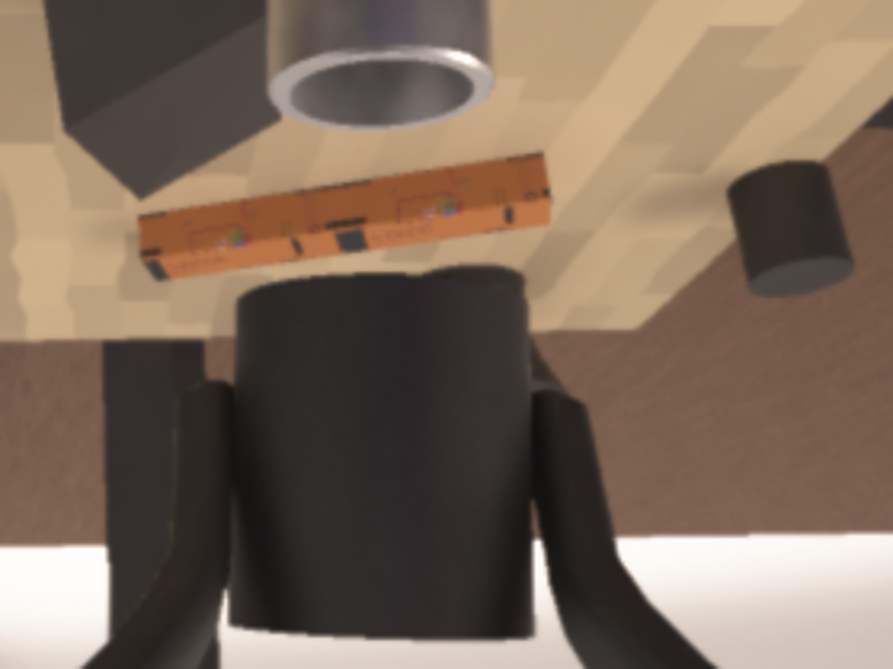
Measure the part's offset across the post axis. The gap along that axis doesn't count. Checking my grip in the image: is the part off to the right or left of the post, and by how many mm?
Left, 0.6 mm
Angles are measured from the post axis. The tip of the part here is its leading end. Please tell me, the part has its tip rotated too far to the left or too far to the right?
Too far to the right.
